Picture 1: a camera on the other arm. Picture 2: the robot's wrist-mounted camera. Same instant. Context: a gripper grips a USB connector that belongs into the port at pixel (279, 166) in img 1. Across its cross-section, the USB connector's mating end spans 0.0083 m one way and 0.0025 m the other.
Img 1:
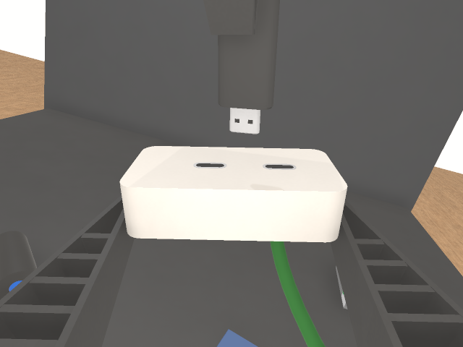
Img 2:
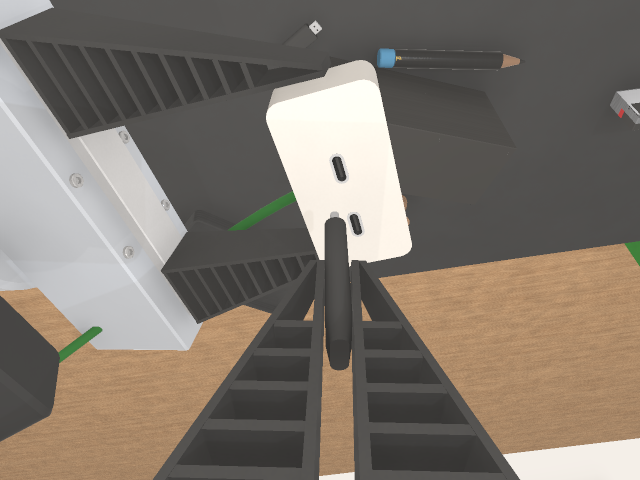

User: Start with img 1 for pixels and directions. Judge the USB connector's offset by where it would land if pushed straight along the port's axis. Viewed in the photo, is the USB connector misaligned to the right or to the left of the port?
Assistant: Left

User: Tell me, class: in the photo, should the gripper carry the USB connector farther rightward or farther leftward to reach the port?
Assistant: It should carry it farther rightward.

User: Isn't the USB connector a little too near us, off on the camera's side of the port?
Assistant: Yes
